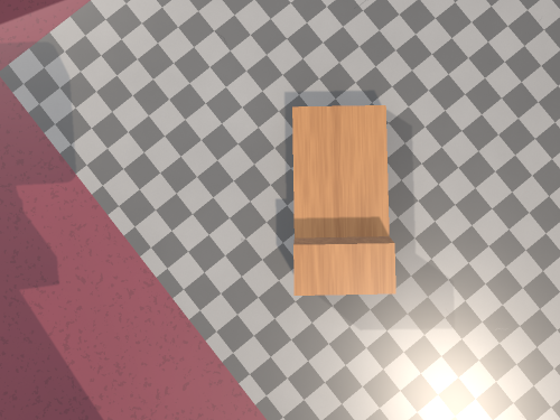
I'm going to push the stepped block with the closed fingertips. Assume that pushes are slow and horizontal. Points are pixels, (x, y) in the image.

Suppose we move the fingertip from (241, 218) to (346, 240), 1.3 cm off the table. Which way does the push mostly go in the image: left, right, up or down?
right

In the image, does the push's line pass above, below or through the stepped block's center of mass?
Below it

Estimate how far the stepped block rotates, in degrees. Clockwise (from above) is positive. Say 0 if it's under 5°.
-33
